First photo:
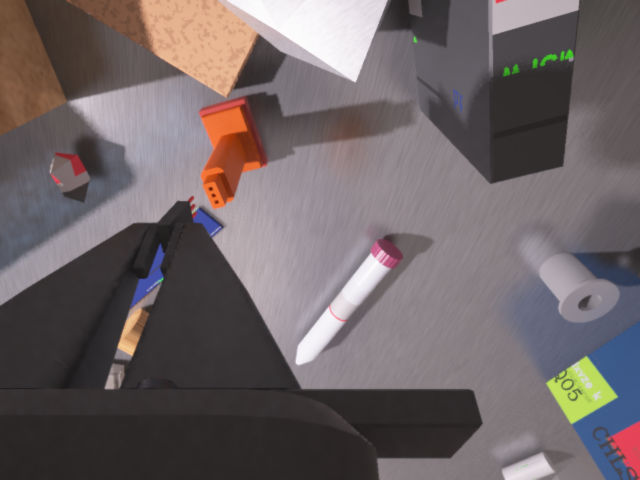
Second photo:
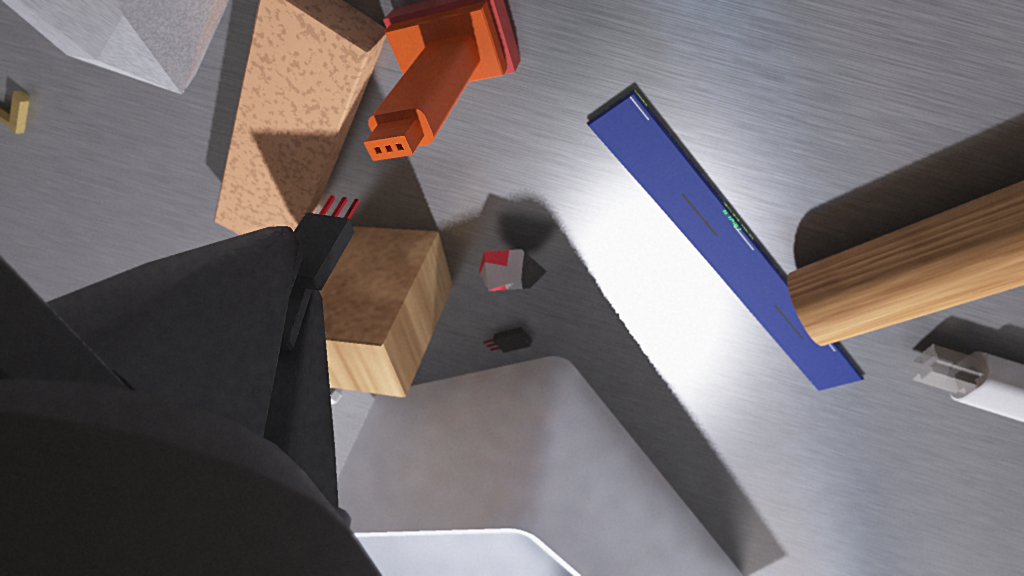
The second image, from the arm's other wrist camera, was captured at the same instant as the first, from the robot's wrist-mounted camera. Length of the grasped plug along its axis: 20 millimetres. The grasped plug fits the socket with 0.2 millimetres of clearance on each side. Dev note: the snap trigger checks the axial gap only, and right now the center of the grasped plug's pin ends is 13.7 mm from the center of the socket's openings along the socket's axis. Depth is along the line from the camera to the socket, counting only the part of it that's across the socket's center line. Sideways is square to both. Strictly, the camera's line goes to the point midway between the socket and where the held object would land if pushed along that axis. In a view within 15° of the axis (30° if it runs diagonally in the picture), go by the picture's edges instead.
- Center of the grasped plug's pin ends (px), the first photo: (194, 205)
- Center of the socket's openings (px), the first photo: (213, 195)
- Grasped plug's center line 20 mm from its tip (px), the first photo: (166, 239)
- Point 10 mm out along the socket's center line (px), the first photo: (207, 210)
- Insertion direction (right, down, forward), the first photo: [-0.03, -0.56, 0.83]
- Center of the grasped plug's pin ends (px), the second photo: (345, 198)
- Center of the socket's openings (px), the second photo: (388, 148)
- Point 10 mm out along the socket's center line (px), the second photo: (368, 177)
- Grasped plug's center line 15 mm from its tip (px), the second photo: (308, 258)
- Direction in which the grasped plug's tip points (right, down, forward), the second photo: [0.26, -0.78, 0.57]
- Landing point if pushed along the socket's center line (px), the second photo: (373, 158)
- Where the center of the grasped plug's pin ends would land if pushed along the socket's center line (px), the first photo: (203, 185)

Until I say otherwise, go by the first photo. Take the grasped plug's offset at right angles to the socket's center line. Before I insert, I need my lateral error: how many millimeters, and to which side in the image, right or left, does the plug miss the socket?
4 mm, left

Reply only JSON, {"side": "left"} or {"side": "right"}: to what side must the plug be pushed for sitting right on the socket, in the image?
{"side": "right"}

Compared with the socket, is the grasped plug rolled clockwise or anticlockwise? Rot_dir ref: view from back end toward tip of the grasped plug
Clockwise

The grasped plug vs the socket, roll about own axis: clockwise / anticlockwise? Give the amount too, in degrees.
Clockwise, 14°

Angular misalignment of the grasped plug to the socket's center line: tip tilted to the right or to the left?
Right

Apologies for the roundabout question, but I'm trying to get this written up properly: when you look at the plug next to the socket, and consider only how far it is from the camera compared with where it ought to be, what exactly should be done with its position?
Move it farther from the camera

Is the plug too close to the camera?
Yes.
